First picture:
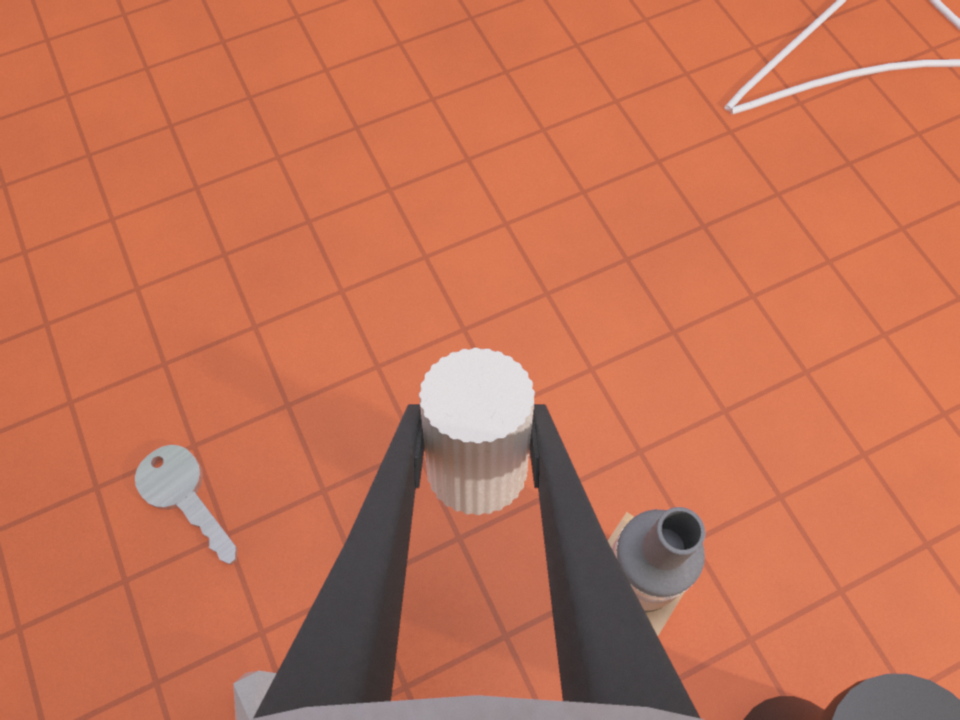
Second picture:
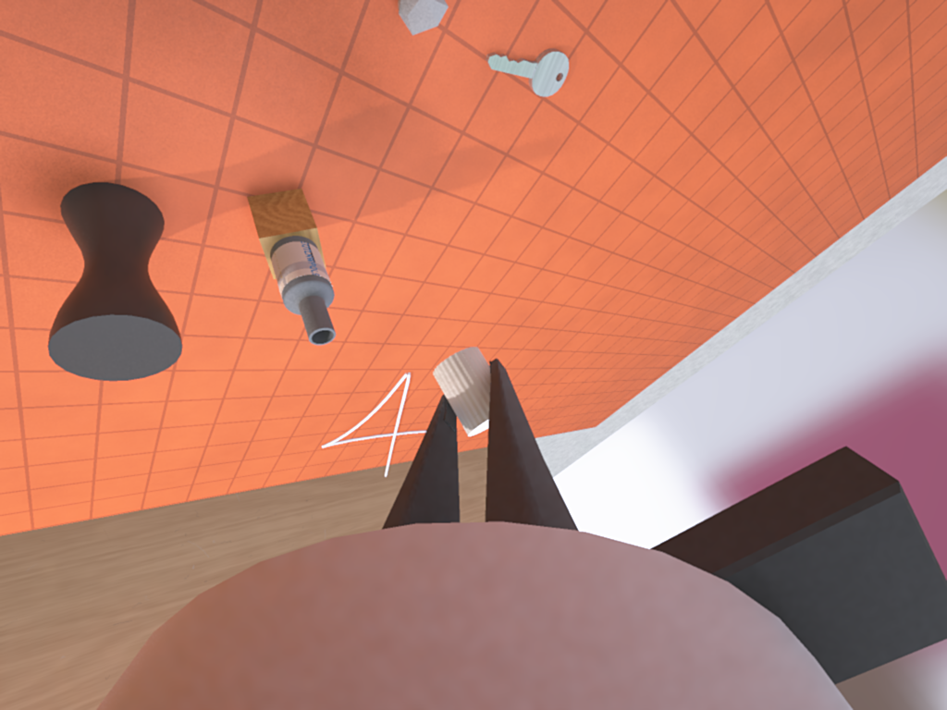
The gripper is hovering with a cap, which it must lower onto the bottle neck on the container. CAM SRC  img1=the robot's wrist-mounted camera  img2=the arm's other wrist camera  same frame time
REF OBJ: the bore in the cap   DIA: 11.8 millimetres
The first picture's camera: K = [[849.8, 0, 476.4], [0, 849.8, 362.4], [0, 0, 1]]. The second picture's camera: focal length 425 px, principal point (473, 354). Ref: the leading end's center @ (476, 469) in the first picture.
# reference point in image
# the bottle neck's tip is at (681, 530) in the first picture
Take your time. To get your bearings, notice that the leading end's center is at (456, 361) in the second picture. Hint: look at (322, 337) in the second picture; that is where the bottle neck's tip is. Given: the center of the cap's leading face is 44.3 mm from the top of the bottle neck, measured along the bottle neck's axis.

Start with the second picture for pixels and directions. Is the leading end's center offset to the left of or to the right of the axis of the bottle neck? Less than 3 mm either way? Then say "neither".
Right

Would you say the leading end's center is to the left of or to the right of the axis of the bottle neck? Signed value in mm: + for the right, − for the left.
40

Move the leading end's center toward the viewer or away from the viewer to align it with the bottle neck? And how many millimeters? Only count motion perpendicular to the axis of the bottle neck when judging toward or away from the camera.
19 mm away

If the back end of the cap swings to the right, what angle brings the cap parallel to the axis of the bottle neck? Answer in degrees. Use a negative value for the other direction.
-5

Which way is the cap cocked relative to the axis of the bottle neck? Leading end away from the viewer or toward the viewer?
Toward
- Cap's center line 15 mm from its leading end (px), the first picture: (476, 421)
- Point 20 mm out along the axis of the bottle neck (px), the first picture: (703, 506)
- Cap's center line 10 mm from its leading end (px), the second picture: (471, 387)
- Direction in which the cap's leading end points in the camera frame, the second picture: [-0.50, -0.82, 0.28]
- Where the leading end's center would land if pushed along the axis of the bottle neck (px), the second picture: (408, 269)
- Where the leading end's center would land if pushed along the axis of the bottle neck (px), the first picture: (477, 530)

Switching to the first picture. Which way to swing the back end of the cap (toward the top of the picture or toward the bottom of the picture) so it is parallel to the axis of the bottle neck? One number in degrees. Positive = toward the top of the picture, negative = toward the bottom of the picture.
-12
